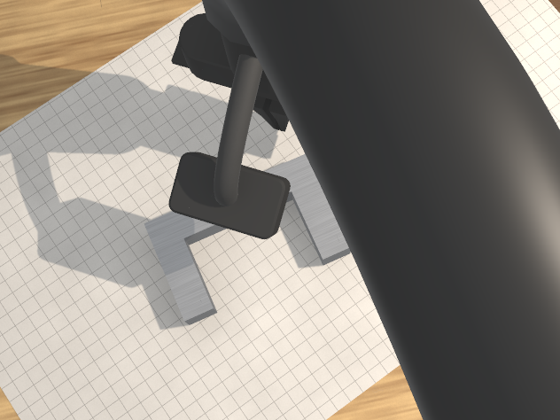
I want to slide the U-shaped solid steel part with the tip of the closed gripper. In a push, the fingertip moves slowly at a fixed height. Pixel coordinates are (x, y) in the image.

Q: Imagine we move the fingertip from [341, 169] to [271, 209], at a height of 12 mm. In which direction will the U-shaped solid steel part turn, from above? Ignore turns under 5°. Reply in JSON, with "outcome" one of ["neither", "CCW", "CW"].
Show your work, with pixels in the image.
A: In the image, it goes mostly left.
The center of mass is at [243, 226].
The push's line passes through the center of mass.
Pushing left, through the center of mass, slides it with almost no turn.
Answer: {"outcome": "neither"}
